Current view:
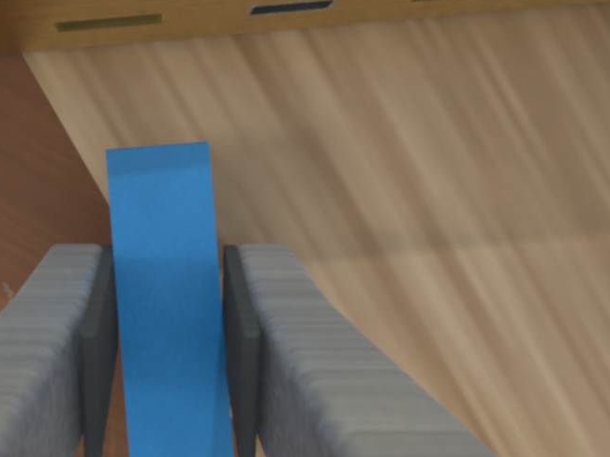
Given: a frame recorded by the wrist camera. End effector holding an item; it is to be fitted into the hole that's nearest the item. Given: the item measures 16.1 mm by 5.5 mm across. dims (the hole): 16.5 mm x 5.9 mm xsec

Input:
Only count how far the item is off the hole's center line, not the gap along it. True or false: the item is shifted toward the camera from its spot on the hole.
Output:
False

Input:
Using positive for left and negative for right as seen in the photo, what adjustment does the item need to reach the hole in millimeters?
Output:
+5.5 mm
